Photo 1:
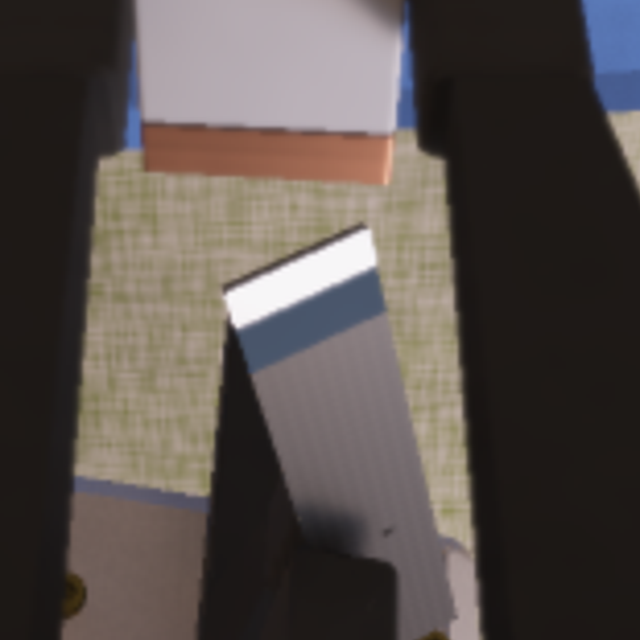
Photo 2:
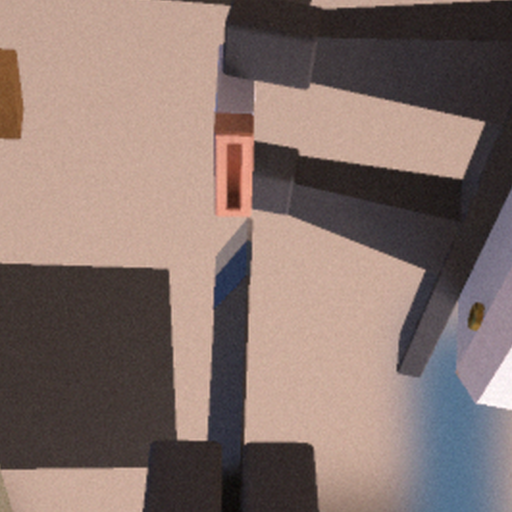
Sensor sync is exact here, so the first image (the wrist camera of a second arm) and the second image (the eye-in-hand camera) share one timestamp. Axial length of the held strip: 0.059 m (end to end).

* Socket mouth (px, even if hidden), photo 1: [268, 147]
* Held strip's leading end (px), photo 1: [295, 257]
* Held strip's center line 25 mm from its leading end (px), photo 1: [347, 445]
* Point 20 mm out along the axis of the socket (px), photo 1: [266, 322]
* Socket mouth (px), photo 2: [233, 178]
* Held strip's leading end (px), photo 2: [233, 238]
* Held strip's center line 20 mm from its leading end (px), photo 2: [228, 353]
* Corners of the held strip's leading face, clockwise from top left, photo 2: [247, 217], [253, 219], [220, 257], [215, 256]
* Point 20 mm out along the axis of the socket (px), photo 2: [229, 269]
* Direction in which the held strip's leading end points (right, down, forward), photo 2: [0.03, -0.93, 0.36]
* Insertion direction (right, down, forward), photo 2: [0.01, -0.85, 0.53]
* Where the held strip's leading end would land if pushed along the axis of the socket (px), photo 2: [235, 188]
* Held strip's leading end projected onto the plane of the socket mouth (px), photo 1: [298, 153]
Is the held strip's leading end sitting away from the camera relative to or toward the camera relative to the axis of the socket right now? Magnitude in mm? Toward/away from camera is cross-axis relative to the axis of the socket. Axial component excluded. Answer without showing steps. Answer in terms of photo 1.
0.5 mm toward
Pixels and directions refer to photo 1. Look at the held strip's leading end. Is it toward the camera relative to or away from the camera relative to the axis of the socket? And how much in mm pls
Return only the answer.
0.5 mm toward
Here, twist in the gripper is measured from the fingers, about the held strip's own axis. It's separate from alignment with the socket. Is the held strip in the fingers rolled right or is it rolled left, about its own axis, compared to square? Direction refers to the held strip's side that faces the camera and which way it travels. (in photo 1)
Right
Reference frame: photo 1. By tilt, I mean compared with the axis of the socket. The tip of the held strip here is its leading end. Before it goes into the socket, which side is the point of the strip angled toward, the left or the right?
It's angled toward the left.
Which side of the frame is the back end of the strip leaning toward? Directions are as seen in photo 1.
Right
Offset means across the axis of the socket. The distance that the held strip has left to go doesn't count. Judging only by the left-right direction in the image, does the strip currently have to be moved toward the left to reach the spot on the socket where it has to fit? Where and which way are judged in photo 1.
Yes
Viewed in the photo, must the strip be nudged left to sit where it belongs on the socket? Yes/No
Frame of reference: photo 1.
Yes
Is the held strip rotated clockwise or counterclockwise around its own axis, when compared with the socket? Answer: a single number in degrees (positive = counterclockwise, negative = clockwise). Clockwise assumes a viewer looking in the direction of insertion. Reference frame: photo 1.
-25
